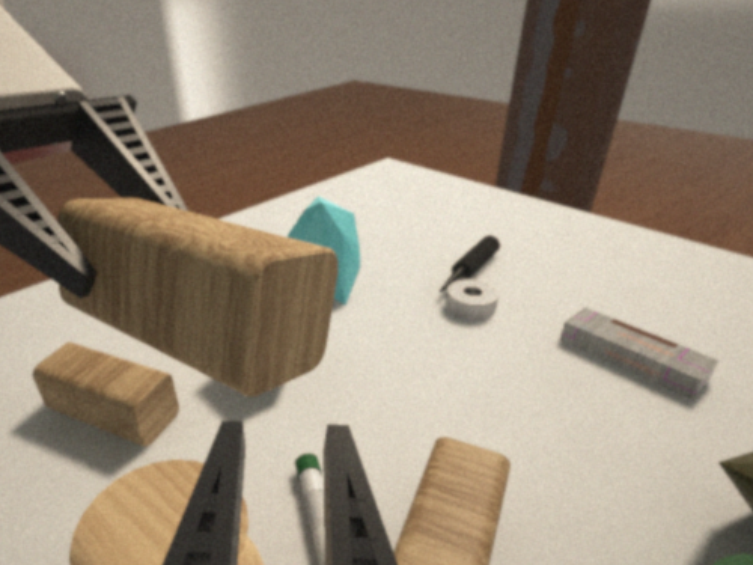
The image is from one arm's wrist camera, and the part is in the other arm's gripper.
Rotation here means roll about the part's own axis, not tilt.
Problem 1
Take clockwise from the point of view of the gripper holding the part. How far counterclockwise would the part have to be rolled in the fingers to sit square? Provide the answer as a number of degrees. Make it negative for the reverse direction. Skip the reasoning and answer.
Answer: -11.7
